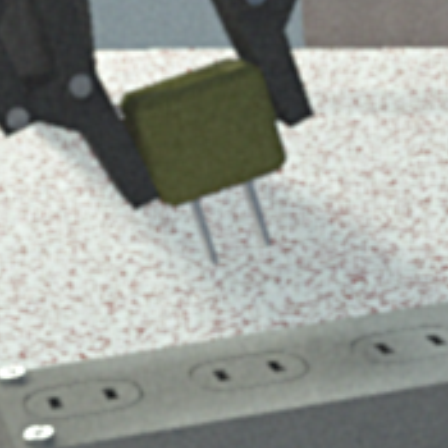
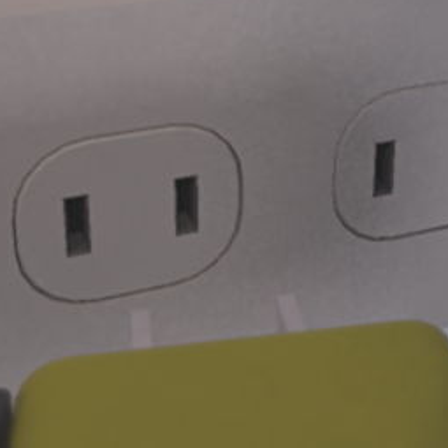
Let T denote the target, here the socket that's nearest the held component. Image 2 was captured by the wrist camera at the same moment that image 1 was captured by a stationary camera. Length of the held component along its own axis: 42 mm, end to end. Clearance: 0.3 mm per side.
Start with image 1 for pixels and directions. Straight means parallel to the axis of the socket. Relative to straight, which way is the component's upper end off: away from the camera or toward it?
Its upper end is off away from the camera.

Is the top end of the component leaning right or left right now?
Left

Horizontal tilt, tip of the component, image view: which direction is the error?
Right

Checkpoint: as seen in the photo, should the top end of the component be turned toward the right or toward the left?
right

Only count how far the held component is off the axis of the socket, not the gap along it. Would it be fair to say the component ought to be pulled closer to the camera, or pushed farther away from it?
pulled

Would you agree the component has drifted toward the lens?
No
